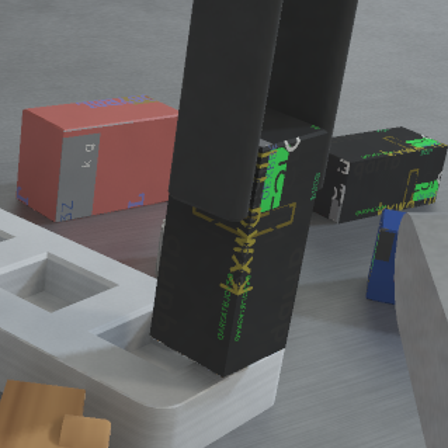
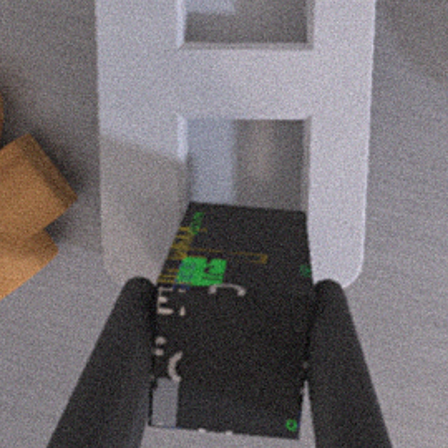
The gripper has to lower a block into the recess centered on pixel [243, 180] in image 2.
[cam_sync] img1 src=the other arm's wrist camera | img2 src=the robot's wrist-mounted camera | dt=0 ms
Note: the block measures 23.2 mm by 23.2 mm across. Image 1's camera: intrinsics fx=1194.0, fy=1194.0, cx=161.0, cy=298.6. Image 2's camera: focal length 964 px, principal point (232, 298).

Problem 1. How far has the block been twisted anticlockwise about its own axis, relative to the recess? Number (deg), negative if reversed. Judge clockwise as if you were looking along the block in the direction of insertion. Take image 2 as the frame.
-4.1

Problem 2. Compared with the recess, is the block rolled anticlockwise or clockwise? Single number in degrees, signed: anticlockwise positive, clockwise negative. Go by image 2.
-4.1

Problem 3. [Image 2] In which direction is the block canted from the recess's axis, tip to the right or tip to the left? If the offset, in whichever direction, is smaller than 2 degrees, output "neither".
neither

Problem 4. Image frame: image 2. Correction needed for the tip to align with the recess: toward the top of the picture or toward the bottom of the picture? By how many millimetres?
Up, 15.9 mm

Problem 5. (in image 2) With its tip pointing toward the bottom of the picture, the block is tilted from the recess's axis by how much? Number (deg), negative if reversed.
-1.2

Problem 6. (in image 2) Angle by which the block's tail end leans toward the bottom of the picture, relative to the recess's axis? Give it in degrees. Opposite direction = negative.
1.2

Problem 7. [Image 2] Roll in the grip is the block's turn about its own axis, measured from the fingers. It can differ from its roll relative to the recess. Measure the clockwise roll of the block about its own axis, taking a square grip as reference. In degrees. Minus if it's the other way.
4.1
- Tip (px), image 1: (217, 344)
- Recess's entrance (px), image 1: (163, 335)
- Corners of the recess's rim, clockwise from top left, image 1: (94, 331), (156, 304), (230, 339), (171, 369)
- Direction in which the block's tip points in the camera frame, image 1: [-0.12, 0.88, 0.46]
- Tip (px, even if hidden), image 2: (243, 261)
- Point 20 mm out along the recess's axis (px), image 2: (242, 199)
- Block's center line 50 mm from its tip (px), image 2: (230, 350)
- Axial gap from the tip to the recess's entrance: 4.3 mm
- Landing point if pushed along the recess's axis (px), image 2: (243, 256)
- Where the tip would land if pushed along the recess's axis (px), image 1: (214, 360)
